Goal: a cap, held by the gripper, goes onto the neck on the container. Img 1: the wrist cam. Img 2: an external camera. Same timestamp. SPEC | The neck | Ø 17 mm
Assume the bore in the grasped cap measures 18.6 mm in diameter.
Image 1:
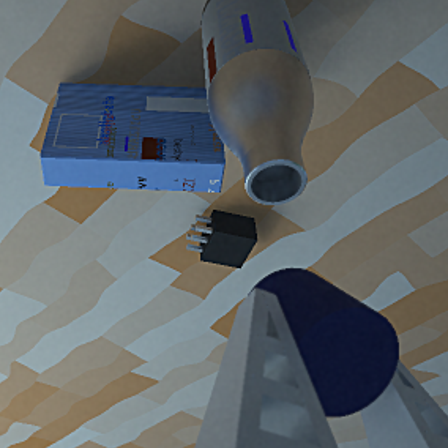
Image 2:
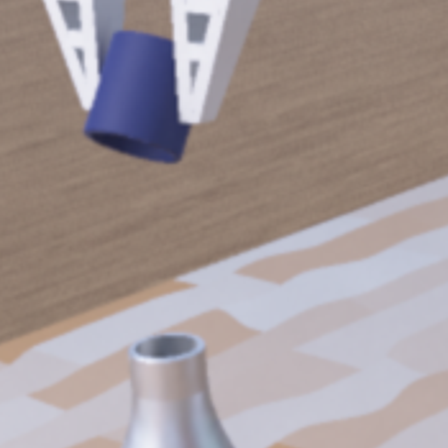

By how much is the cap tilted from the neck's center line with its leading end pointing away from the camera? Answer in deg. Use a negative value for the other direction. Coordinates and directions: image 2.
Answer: -28.1
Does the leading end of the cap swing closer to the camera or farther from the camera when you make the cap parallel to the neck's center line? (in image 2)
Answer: Farther
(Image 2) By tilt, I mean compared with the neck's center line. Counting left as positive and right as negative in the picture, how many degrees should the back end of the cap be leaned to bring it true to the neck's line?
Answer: 21.1°
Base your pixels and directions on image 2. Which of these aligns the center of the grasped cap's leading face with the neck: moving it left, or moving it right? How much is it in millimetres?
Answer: 4 mm right
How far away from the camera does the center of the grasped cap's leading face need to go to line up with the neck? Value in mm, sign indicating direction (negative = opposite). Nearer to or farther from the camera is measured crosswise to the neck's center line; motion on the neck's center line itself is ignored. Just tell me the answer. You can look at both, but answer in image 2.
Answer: -3
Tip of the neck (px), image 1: (276, 184)
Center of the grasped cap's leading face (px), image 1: (286, 314)
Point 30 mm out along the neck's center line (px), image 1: (292, 265)
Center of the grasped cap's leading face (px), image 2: (132, 147)
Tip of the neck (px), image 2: (166, 346)
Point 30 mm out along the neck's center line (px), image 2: (155, 218)
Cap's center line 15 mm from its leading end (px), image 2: (151, 82)
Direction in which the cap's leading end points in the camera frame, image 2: [-0.24, 0.94, -0.23]
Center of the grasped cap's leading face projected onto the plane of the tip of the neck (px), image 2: (149, 343)
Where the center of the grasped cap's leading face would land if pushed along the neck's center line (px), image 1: (262, 179)
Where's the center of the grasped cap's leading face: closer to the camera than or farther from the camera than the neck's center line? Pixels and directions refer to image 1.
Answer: Closer
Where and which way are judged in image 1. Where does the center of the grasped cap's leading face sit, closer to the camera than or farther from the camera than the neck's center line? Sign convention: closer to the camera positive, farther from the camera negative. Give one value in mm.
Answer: 3
